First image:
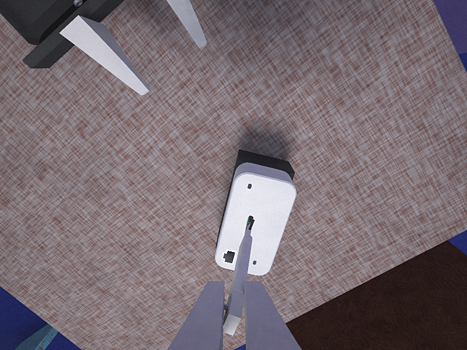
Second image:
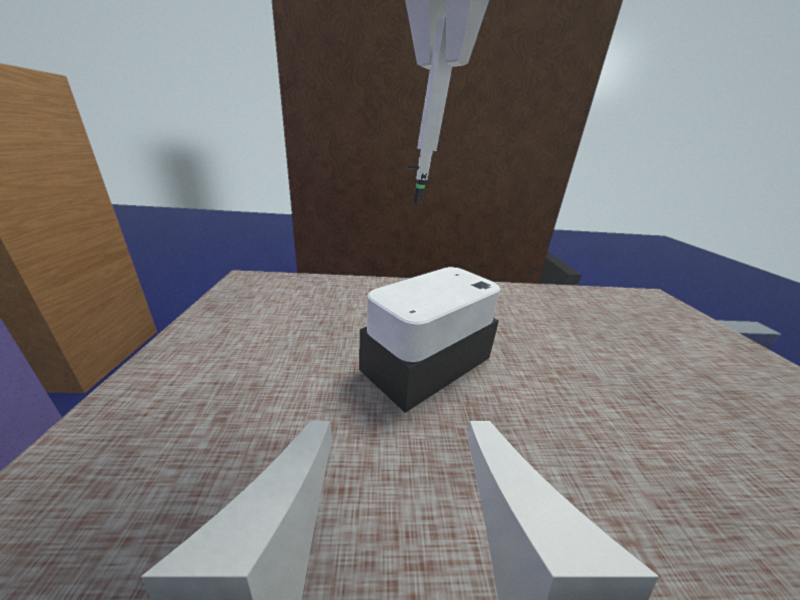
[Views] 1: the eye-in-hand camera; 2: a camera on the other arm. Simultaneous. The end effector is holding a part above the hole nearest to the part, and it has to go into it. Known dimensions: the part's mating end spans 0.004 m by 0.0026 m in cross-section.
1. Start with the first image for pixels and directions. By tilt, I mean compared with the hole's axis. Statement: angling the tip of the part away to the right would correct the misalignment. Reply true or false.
false
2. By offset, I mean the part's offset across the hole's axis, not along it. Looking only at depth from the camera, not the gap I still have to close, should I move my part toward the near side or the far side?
Toward the far side.
